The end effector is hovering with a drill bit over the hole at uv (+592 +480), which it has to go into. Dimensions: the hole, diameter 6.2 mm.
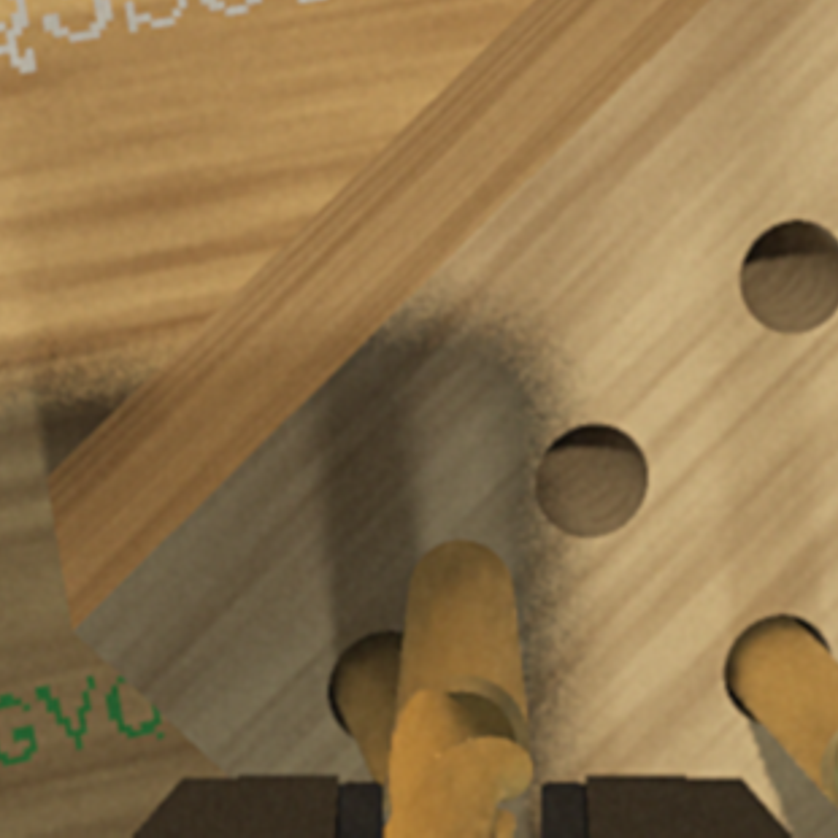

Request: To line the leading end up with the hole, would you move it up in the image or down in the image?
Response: Up
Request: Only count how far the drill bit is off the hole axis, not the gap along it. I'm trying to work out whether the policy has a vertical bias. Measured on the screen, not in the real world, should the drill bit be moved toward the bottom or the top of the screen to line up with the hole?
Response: Top
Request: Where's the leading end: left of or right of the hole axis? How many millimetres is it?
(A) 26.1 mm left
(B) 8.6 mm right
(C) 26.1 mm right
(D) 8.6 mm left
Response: D
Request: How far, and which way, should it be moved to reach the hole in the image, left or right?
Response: 8.6 mm right
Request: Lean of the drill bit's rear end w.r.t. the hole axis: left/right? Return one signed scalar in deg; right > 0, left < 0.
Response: -12
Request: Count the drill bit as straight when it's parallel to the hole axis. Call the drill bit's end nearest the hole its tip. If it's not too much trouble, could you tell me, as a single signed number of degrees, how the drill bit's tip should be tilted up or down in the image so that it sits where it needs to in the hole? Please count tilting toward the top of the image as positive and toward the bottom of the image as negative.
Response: +8°
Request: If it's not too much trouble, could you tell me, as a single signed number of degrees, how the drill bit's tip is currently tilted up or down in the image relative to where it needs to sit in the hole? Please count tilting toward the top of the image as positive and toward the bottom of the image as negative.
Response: -8°
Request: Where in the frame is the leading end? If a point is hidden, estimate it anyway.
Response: (461, 590)
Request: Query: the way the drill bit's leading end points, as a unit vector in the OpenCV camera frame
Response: [0.00, 0.04, 1.00]
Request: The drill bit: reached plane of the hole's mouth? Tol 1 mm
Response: No
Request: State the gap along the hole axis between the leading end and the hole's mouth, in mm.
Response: 7.1 mm
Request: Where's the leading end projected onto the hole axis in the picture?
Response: (628, 519)
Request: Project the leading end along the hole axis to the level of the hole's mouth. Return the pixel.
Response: (433, 547)
